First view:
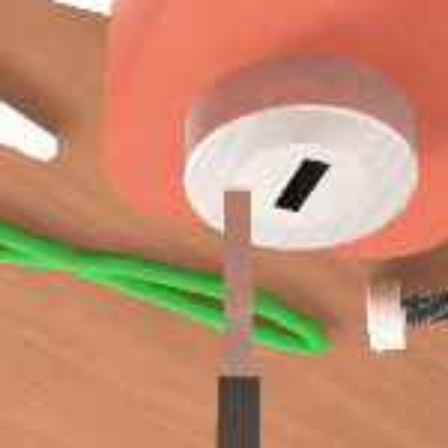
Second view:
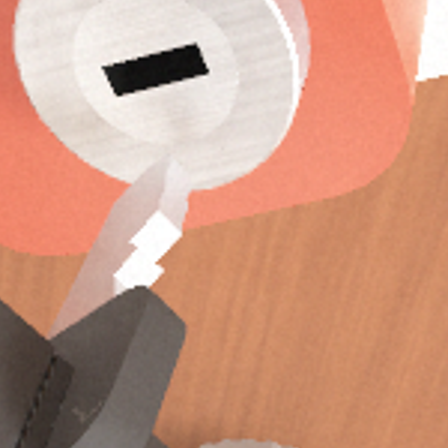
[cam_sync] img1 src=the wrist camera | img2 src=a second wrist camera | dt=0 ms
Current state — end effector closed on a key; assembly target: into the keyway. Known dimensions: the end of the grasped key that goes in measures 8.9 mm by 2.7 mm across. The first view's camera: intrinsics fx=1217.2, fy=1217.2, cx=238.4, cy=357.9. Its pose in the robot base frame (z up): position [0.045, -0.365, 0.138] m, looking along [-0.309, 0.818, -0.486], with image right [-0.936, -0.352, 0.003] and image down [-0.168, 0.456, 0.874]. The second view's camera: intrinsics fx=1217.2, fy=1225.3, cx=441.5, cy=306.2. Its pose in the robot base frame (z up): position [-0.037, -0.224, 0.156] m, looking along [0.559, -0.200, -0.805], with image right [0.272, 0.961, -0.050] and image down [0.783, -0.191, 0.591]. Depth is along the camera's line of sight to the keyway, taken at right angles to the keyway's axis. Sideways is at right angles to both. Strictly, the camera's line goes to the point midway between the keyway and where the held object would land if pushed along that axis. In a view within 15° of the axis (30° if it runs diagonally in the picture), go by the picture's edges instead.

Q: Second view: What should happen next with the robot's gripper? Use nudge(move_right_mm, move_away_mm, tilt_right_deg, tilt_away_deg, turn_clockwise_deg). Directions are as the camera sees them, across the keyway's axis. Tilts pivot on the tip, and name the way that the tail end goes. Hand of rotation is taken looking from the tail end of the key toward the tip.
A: nudge(-4.9, -6.4, 0, 0, 21)
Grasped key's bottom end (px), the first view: (237, 194)
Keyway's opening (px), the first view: (301, 185)
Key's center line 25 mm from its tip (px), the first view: (238, 405)
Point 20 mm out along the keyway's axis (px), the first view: (306, 342)
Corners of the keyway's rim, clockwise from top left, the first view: (305, 157), (331, 163), (297, 211), (272, 206)
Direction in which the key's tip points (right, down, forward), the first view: [0.00, -0.87, 0.49]
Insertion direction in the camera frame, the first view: [0.00, -0.87, 0.49]
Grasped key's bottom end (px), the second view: (168, 171)
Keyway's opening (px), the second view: (155, 70)
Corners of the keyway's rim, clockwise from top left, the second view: (101, 66), (197, 42), (210, 73), (116, 97)
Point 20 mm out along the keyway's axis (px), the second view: (93, 184)
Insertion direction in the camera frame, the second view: [0.05, -0.59, 0.80]
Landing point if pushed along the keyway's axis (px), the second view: (178, 149)
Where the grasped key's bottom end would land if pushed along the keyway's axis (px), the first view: (237, 163)
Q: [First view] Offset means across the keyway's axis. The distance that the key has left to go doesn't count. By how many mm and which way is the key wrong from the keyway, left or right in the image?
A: 6.9 mm left
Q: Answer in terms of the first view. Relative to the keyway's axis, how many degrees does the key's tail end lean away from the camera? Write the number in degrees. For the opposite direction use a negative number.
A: 0
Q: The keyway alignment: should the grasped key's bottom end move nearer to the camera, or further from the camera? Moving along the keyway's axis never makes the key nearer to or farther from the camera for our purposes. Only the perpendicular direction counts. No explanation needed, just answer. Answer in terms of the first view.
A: Further
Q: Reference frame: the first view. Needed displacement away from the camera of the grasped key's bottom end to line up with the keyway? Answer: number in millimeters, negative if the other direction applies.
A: +4.2
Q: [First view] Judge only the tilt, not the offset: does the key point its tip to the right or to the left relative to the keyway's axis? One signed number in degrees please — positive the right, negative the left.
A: 0
